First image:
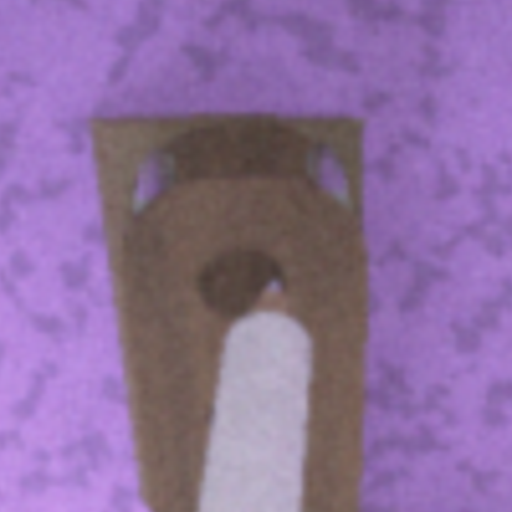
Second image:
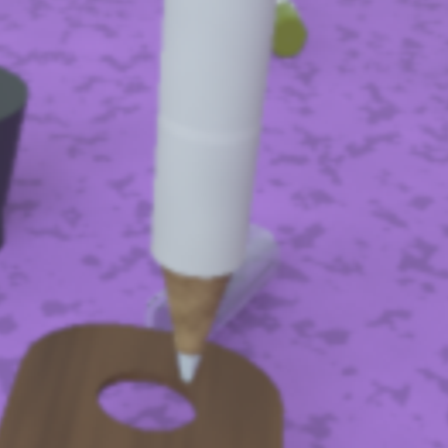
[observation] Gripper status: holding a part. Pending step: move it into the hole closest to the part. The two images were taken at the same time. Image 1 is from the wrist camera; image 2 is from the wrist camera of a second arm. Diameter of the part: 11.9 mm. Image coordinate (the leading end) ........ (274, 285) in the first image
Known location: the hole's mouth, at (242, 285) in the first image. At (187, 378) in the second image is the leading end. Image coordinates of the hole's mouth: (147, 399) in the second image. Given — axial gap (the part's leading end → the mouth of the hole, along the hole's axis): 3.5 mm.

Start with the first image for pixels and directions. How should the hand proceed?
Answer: Tilt the part's rear end 5° right and 3° to the near side, pivoting on its leading end. Move the part 4.9 mm left and 1.6 mm to the far side. Then slide it straight in.
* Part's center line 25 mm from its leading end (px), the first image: (265, 371)
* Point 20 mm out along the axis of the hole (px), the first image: (244, 345)
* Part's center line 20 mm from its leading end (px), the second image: (199, 239)
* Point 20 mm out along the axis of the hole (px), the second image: (169, 263)
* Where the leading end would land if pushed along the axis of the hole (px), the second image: (183, 399)
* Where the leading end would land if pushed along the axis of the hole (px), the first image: (274, 275)

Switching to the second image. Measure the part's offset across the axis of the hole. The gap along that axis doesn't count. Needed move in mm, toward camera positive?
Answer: 1.7 mm

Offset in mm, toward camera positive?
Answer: -1.7 mm
